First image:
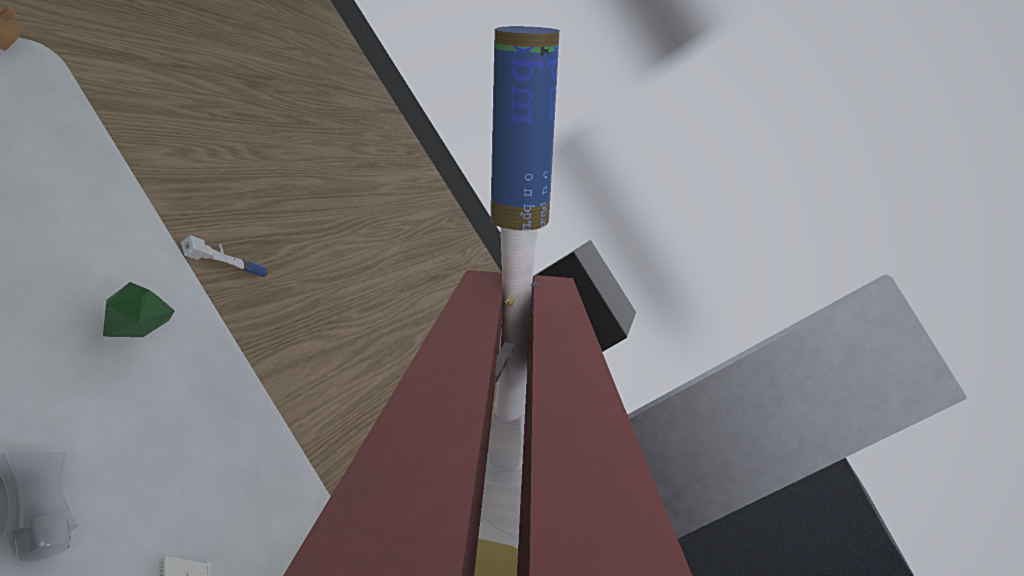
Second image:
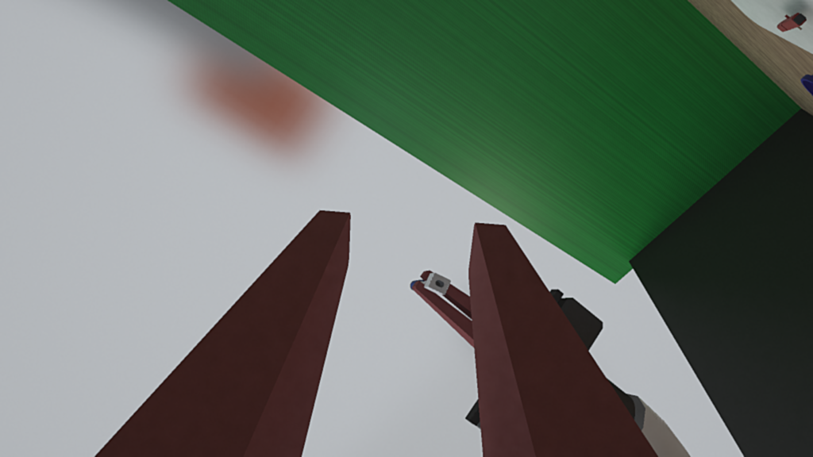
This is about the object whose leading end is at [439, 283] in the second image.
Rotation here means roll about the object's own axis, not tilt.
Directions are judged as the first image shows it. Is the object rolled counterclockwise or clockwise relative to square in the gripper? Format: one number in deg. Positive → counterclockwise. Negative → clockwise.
-12
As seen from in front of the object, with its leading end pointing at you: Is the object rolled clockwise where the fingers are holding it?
no
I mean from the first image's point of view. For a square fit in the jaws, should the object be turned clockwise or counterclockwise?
counterclockwise
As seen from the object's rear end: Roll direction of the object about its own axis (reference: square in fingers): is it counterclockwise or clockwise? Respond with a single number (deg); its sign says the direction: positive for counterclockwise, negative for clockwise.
-12
